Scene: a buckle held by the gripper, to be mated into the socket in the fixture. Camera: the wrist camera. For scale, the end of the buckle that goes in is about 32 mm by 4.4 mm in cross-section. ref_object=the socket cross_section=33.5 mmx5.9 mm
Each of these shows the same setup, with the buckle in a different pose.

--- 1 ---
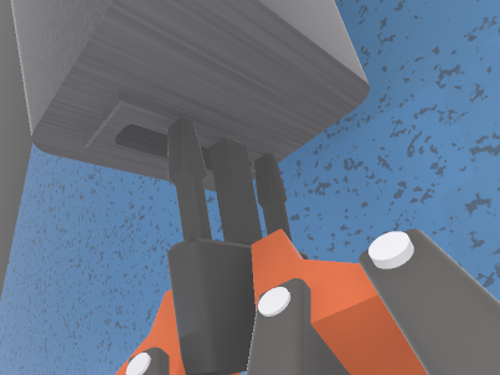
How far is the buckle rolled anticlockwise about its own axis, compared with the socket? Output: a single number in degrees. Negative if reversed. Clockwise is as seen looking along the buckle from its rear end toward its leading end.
-2.5
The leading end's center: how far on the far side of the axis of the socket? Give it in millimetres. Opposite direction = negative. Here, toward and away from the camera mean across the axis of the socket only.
-0.2
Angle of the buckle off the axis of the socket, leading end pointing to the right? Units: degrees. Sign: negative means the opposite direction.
5.9
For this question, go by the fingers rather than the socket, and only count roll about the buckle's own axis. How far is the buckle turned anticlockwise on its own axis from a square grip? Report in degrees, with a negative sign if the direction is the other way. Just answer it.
15.0
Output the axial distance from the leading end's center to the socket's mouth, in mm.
0.5 mm

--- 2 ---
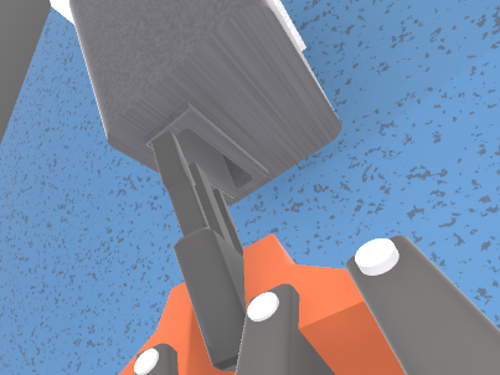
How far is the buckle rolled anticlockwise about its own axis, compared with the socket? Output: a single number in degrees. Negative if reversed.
-11.9
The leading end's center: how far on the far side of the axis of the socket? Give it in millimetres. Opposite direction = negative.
-15.6
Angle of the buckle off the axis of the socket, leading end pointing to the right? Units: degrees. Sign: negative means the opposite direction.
-0.5
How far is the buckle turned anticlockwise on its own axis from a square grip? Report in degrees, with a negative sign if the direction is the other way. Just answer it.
-9.4
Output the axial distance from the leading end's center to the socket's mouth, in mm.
10.4 mm

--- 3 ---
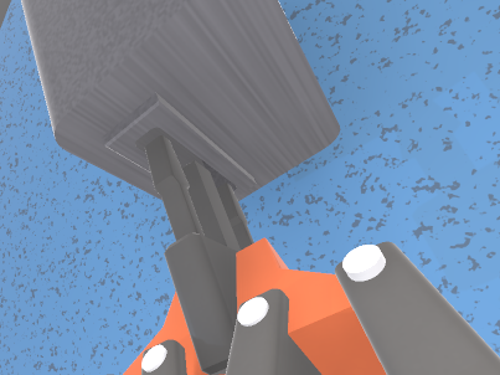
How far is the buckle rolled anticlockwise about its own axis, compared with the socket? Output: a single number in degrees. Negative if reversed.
0.0
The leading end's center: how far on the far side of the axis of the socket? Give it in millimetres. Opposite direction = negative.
0.0
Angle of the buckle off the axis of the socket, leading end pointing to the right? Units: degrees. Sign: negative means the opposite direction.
0.0
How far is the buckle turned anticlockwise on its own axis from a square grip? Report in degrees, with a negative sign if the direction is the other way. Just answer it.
0.0
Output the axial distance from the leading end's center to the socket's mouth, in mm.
0.2 mm

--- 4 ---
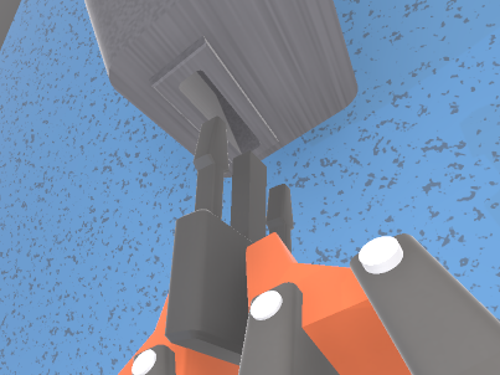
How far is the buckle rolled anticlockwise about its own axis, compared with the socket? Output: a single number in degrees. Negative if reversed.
8.3
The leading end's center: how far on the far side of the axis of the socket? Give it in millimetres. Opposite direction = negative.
-1.6
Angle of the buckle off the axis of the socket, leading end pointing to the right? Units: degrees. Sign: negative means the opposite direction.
19.5
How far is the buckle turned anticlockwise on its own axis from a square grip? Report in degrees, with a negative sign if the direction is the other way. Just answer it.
4.4
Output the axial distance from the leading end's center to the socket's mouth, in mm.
13.9 mm

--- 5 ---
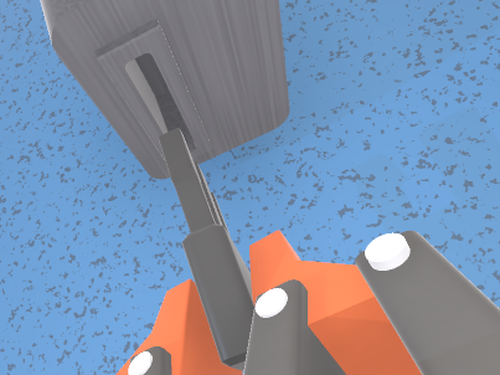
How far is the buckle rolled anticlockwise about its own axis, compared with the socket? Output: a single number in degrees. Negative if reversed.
0.0
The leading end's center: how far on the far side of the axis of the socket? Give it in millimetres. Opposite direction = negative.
-0.1
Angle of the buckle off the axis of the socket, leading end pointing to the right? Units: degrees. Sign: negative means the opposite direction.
0.4
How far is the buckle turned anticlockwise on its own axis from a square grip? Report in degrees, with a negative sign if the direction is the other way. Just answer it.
-16.5
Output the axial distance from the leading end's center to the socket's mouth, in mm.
17.0 mm
